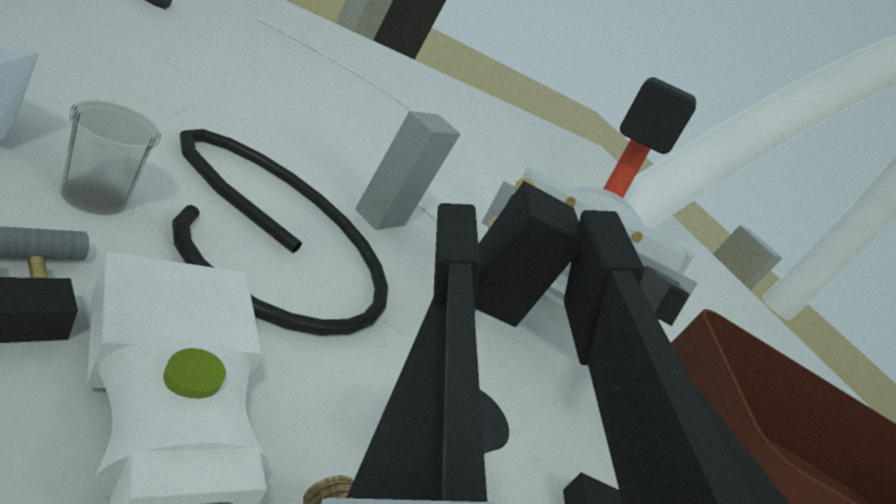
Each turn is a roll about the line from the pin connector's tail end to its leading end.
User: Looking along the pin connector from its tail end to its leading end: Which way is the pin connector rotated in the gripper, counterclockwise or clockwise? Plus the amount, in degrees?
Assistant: 27 degrees clockwise

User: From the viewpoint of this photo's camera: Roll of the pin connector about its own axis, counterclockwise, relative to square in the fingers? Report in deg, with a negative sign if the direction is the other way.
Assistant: -27

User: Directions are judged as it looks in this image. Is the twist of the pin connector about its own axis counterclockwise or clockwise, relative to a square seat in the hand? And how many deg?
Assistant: 27 degrees clockwise
